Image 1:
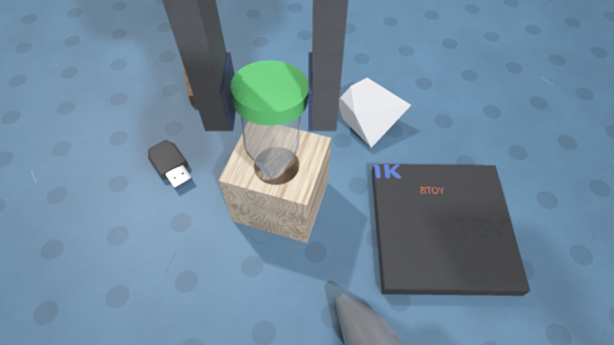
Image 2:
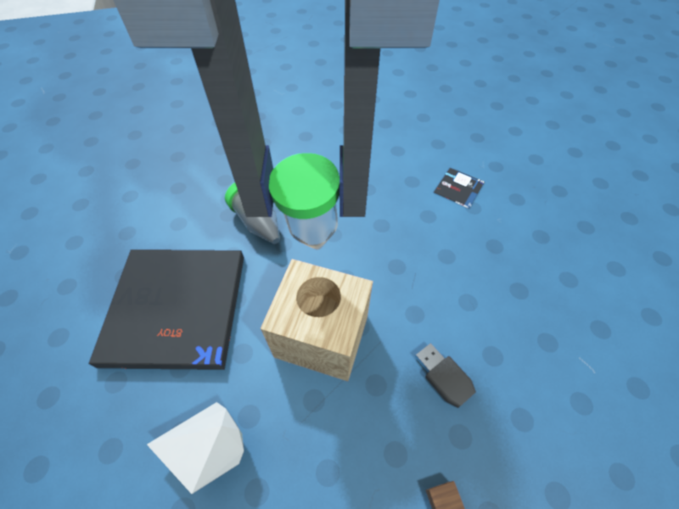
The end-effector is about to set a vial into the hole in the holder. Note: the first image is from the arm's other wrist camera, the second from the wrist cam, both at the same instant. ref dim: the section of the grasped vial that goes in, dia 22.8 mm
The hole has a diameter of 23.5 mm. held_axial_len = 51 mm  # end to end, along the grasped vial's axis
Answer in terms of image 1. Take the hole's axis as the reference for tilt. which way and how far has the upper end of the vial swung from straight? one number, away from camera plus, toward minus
+5°
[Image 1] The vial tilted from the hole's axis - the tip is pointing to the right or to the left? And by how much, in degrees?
left, 4°
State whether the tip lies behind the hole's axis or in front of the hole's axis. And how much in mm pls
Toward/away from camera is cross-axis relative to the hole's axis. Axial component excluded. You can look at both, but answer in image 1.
in front, 18.2 mm
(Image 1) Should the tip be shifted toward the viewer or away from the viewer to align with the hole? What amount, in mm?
away, 18.2 mm
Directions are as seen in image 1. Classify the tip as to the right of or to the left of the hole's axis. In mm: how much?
left, 2.4 mm
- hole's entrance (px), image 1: [276, 165]
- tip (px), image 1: [272, 173]
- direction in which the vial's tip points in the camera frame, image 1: [-0.05, 0.61, 0.79]
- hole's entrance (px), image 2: [318, 296]
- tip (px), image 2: [317, 244]
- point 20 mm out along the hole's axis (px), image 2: [316, 277]
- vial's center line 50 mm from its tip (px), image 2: [304, 181]
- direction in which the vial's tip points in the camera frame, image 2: [0.05, 0.46, 0.88]
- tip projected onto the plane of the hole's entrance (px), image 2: [319, 266]
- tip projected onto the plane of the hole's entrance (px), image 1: [275, 196]
